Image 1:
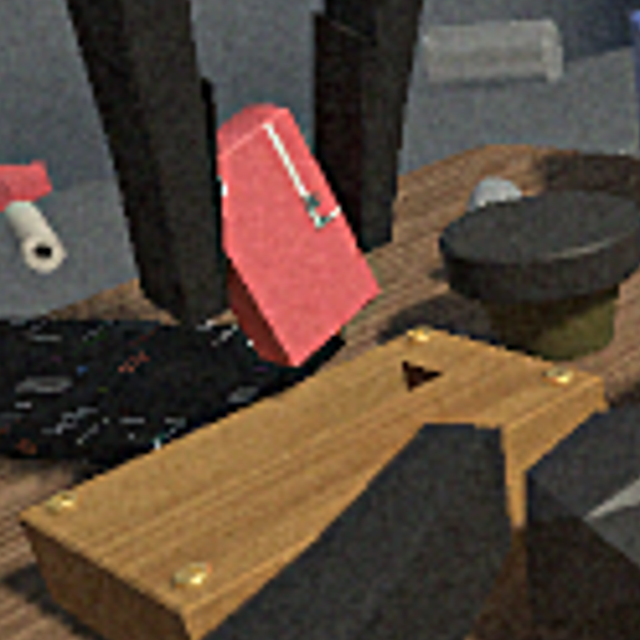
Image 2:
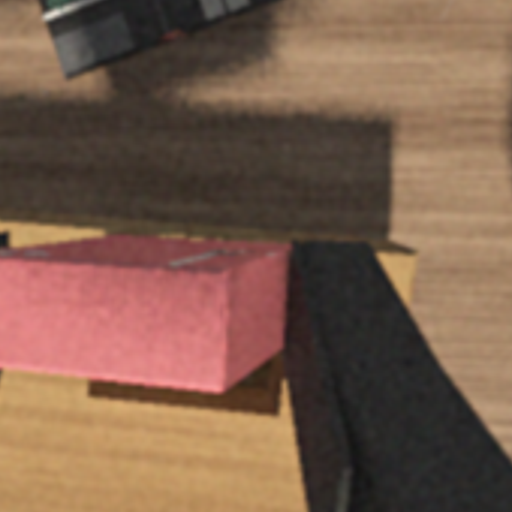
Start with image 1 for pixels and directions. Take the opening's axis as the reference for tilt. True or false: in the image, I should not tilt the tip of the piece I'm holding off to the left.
False
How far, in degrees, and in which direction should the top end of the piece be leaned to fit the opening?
14° to the right
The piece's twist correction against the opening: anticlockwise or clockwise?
The twist correction is clockwise.
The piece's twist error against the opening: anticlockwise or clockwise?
The twist error is anticlockwise.
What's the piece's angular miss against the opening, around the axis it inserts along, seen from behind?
3 degrees counterclockwise
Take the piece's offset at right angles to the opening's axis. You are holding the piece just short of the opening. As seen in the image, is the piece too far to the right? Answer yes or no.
No
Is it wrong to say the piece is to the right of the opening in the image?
Yes
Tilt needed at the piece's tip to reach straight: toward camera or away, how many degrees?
Toward, 9°
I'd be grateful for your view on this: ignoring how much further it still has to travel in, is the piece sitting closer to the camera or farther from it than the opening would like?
farther
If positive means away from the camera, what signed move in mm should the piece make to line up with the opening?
-10.0 mm
